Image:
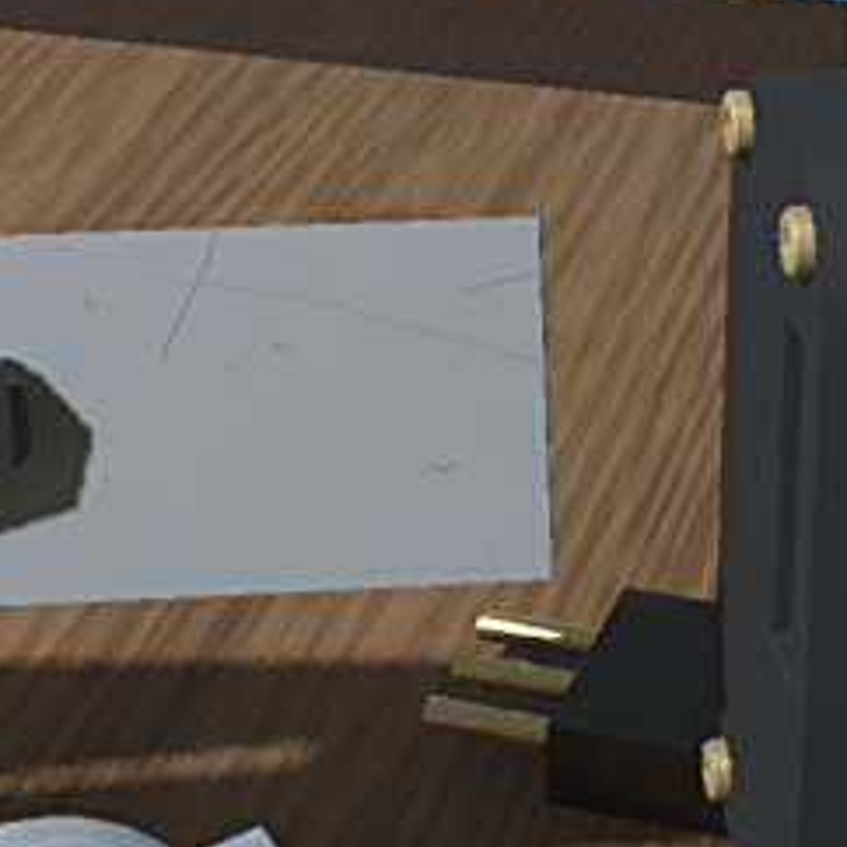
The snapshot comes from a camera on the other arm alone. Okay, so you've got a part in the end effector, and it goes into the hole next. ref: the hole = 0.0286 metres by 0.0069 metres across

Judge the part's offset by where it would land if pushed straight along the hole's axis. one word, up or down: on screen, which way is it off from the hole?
up
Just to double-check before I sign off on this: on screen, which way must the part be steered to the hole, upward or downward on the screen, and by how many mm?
Downward, 9 mm
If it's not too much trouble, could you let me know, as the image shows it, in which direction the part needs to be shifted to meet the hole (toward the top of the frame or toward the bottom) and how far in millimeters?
Toward the bottom of the frame, 9 mm
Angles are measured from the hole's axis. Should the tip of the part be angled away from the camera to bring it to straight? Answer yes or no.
yes
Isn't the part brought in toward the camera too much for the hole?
No
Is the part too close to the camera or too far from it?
Too far
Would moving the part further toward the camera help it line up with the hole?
Yes
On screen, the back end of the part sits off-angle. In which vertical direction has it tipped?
Up
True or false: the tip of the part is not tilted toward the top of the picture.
True
